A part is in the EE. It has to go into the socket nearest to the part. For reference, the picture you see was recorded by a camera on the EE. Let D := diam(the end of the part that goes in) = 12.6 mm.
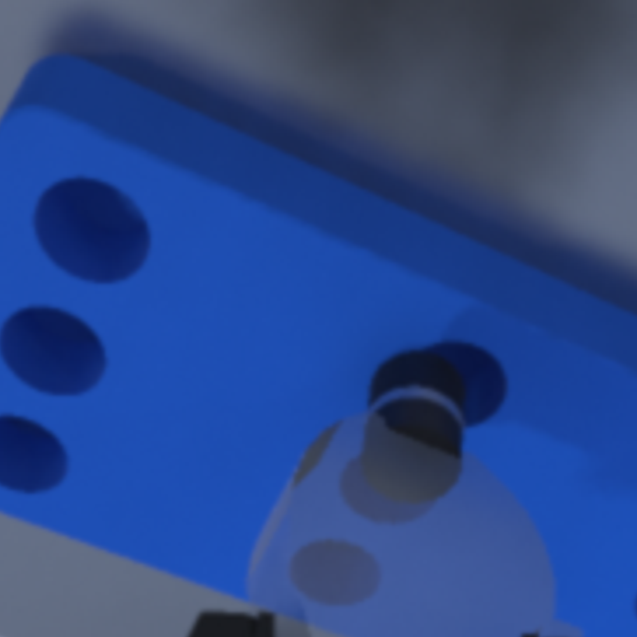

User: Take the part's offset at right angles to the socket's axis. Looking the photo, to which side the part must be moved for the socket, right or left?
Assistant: Right
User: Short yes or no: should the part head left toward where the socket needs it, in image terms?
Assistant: No
